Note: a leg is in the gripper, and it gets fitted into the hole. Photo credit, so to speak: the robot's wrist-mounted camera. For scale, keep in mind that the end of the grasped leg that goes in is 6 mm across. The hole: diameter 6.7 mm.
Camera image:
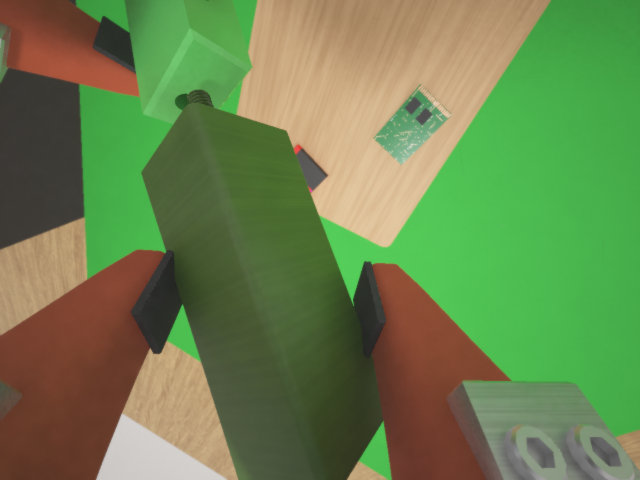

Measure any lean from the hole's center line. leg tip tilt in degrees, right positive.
-6

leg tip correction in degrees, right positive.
6

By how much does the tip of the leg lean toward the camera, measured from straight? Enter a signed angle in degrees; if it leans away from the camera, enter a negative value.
5°

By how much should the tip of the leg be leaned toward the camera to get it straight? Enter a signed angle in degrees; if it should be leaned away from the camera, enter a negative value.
-5°

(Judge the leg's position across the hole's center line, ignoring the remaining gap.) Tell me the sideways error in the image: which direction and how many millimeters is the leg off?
Right, 3.1 mm

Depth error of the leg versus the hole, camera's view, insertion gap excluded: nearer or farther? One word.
nearer

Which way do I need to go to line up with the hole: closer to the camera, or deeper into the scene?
Deeper into the scene.

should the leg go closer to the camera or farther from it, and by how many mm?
farther from the camera, 7.3 mm
